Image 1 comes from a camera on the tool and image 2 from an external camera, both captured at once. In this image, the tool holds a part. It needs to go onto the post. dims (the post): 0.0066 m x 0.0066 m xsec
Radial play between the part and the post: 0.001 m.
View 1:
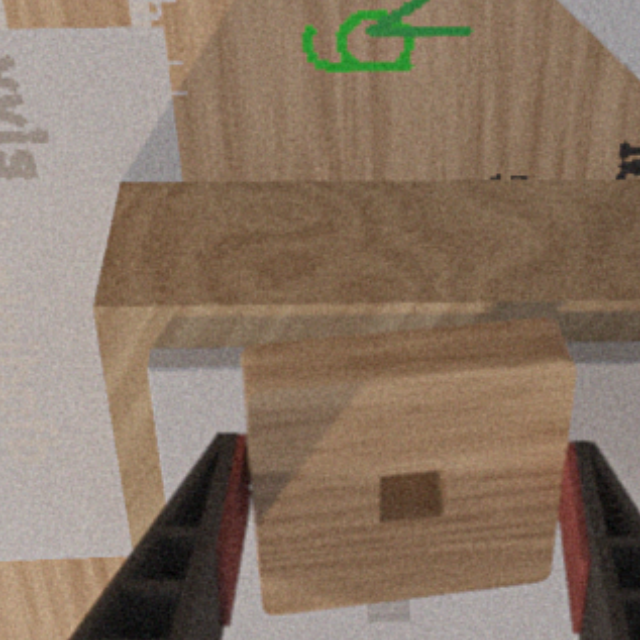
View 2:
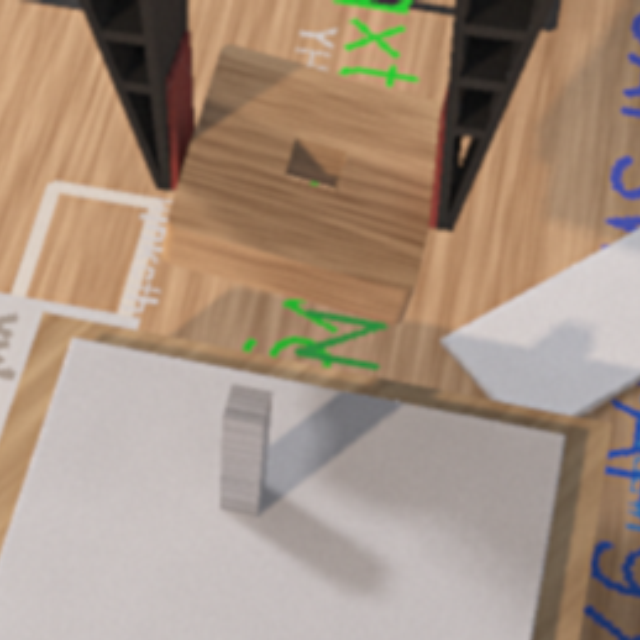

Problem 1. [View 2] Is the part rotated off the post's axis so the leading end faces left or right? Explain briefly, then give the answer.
Leading end at [305, 201]
10 mm back along its center line: [316, 160]
If it were straight, that would be at [309, 159]
The difference has a component of 7.7 px right
At about 6.26 px/mm, that's 7.7 / 6.26 = 1.2 mm
Its tail end leans asin(1.2 / 10) = 7° that way, so its leading end points left
Final answer: left
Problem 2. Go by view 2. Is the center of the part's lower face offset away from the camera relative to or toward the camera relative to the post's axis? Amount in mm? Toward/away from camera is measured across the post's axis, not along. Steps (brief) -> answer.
View 2: leading end at [305, 201], post at [247, 404]
View 1: leading end at [400, 447], post at [388, 608]
Let g be the gap along the axis, d the offset away from view 2's camera, and s the offset to the right in view 2
s ≈ 6.9 mm
In view 2 it looks 33.8 mm out along the axis: 0.57 g + 0.82 d - 0.02 s = 33.8
In view 1 it looks -21.1 mm out along the axis: 0.77 g - 0.64 d - 0.07 s = -21.1
Solving: g = 4.8 mm, d = 38.0 mm
Final answer: away, 38.0 mm
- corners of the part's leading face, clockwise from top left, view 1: [239, 343], [558, 314], [534, 533], [257, 566]
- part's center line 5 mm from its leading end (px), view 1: [406, 473]
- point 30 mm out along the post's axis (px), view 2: [254, 284]
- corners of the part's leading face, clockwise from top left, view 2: [215, 81], [443, 144], [401, 328], [158, 262]
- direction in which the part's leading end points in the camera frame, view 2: [-0.13, 0.46, 0.88]
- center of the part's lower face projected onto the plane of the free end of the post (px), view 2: [303, 219]
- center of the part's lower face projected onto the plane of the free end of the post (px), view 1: [398, 423]
